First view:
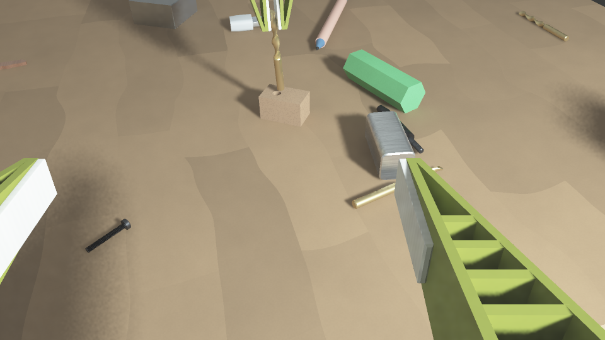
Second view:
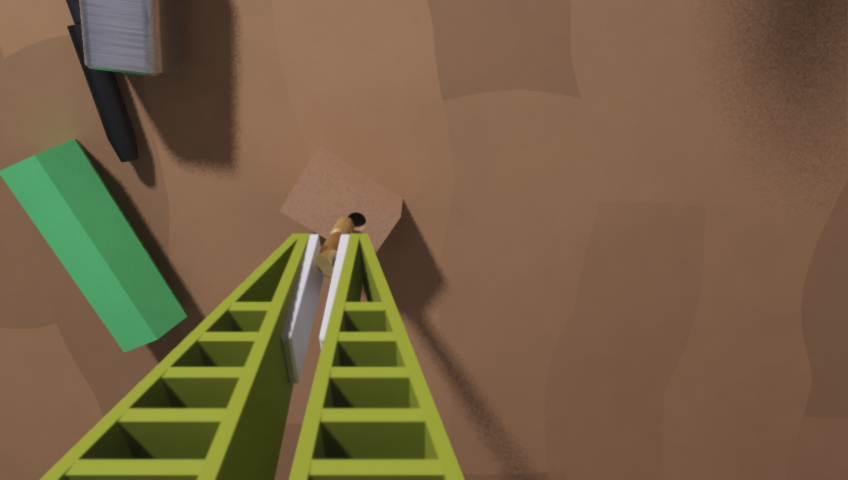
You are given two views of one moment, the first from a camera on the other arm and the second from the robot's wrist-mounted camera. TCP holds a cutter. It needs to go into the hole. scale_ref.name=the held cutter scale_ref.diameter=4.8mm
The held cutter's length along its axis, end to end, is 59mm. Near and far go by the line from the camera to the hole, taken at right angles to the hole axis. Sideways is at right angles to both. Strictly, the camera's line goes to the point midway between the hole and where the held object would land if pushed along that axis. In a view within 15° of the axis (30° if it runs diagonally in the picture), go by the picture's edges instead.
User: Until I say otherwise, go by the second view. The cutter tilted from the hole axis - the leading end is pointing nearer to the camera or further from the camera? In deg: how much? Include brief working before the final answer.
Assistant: Leading end at (345, 225)
50 mm back along its center line: (330, 257)
If it were straight, that would be at (312, 314)
The difference has a component of 55.9 px nearer to the camera
At about 4.7 px/mm, that's 55.9 / 4.7 = 11.9 mm
Its back end leans asin(11.9 / 50) = 14° that way, so its leading end points further from the camera
=> 14° further
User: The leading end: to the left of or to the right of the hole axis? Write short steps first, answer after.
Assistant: Leading end at (345, 225), hole at (356, 221)
Gap along the axis ≈ 2.9 mm
Pushed straight in, it lands at (346, 221)
Its miss has a component of 9.4 px to the left
Scale that way ≈ 3.65 px/mm
Offset = 9.4 / 3.65 = 2.6 mm
=> Left
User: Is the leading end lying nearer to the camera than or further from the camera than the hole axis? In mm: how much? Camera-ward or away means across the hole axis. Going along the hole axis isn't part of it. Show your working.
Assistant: The second view: leading end at (345, 225), hole at (356, 221)
The first view: leading end at (280, 88), hole at (276, 93)
Let g be the gap along the axis, d the offset away from the second view's camera, and s the offset to the right in the second view
s ≈ -2.6 mm
In the second view it looks 1.8 mm out along the axis: 0.35 g + 0.94 d + 0.02 s = 1.8
In the first view it looks 2.7 mm out along the axis: 0.86 g + 0.5 d + 0.11 s = 2.7
Solving: g = 3.0 mm, d = 0.9 mm
=> 0.9 mm further
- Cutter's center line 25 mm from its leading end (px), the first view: (277, 58)
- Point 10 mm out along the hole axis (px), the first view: (276, 79)
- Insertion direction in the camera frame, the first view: [0.02, 0.77, 0.63]
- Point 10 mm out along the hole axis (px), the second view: (352, 234)
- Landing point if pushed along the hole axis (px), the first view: (281, 92)
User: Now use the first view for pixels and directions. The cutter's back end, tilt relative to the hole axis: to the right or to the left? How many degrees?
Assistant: 2° left
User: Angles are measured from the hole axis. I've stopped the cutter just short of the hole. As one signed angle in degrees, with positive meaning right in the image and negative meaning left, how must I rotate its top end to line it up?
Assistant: 2°
